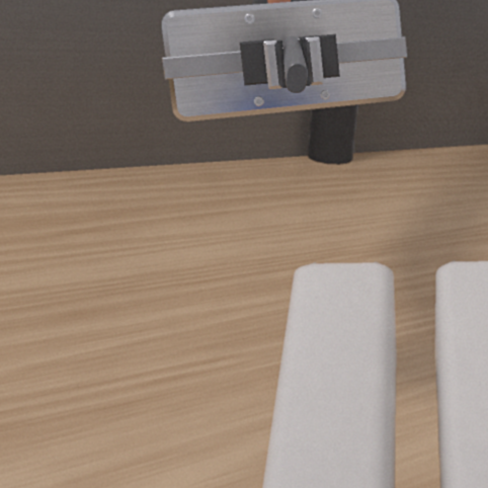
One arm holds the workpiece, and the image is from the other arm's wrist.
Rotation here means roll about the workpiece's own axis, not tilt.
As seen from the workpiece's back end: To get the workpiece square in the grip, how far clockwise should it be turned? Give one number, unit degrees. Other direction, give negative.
+13
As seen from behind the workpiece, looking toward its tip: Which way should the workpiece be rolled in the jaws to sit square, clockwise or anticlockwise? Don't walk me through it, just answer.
clockwise
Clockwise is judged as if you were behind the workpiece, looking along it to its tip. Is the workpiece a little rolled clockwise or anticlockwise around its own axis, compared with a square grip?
anticlockwise
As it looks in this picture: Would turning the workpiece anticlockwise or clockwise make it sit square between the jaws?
anticlockwise
